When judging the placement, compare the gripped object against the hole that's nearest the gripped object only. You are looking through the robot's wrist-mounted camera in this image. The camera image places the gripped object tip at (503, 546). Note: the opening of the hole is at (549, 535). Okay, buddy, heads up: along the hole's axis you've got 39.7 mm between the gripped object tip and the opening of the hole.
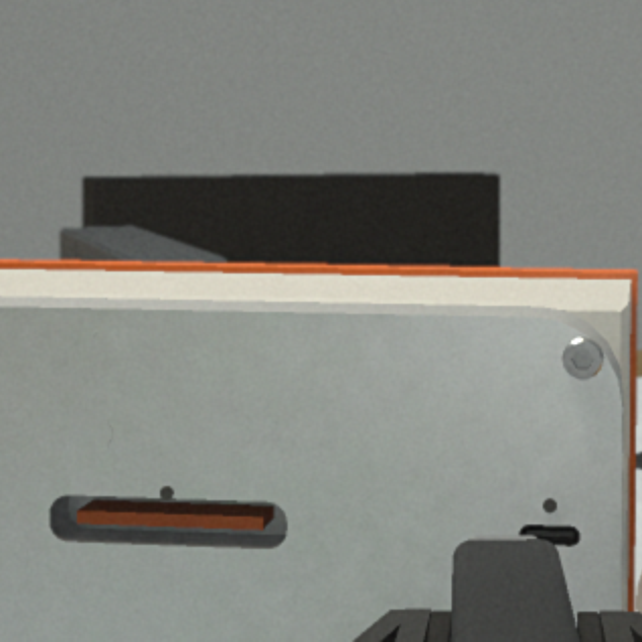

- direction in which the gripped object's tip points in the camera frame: [-0.03, -0.01, 1.00]
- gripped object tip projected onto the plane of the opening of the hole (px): (532, 461)
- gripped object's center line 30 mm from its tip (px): (514, 640)

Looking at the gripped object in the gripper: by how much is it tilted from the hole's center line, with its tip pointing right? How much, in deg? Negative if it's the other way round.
-7

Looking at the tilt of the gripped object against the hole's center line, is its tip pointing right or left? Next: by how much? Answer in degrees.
left, 7 deg

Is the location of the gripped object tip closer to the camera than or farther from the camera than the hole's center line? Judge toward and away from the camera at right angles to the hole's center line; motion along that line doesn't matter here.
closer
